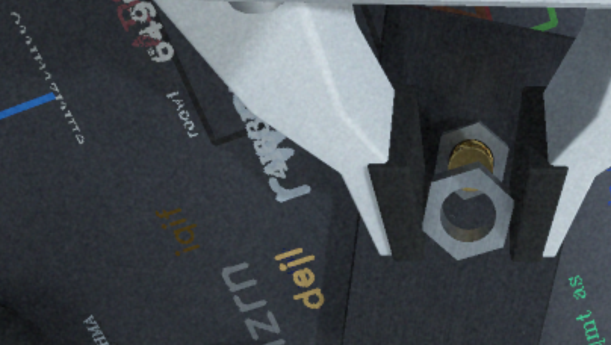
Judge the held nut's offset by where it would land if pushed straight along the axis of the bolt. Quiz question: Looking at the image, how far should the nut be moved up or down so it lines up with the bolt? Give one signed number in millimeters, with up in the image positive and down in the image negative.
+5.8 mm
